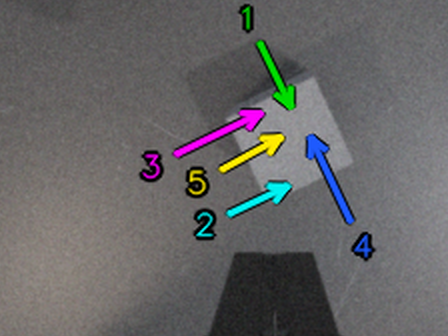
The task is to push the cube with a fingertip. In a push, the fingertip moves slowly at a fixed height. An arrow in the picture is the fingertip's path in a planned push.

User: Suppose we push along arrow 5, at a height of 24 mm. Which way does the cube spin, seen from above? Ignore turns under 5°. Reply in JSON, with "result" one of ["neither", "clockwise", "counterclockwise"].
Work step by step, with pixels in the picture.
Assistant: The push goes from (222, 169) to (280, 137).
In the picture, it goes mostly right.
The center of mass is at (289, 132).
The push's line passes through the center of mass.
Pushing right, through the center of mass, slides it with almost no turn.
Answer: {"result": "neither"}
